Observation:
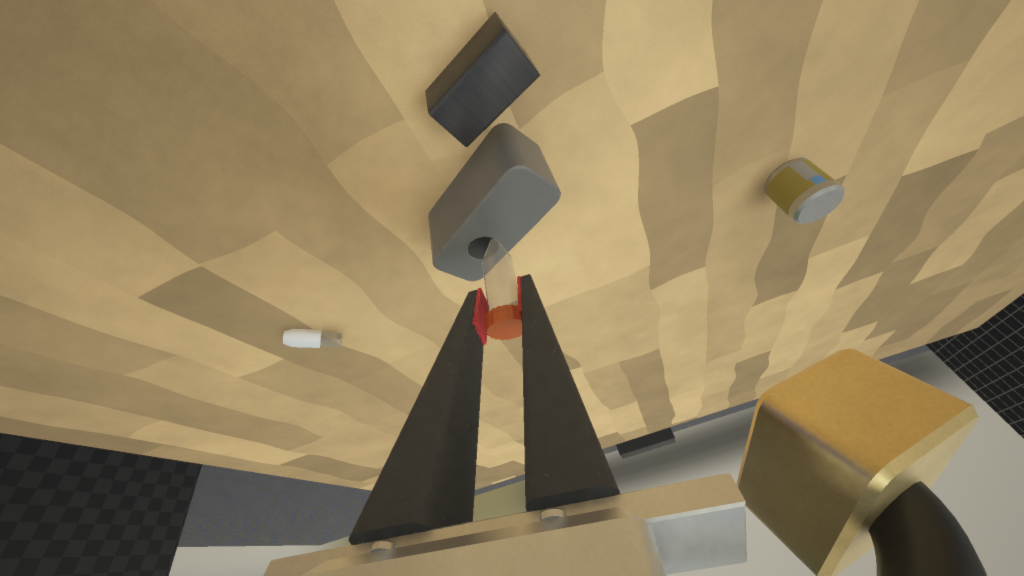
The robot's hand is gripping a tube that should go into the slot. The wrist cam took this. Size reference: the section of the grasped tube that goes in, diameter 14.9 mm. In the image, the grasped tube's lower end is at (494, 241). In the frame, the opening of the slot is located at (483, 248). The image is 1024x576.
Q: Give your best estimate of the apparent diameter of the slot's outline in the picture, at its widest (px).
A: 31
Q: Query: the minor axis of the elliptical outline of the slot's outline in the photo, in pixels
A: 22
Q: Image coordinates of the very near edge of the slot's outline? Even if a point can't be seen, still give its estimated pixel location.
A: (480, 237)
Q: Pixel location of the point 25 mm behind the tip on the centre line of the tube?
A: (500, 279)
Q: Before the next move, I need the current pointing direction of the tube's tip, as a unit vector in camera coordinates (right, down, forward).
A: [-0.14, -0.81, 0.57]
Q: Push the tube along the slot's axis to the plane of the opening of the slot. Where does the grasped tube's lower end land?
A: (491, 232)
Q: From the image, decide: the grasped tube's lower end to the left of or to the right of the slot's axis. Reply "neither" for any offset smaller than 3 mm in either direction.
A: right
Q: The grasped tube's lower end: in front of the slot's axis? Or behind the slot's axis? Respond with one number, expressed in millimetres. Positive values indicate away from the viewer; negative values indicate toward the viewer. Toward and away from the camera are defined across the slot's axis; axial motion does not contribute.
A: -10.5
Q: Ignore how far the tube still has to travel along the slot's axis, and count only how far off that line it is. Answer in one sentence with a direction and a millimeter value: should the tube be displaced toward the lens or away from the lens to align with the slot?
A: It should be displaced 10.5 mm away from the lens.
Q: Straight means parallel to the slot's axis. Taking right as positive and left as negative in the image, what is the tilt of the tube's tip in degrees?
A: 3.8°
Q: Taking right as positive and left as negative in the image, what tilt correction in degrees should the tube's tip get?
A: -3.8°
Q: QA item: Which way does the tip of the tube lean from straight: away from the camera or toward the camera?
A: The tip leans 3.6° toward the camera.
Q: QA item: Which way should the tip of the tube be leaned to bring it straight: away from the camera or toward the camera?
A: The tip should be leaned 3.6° away from the camera.
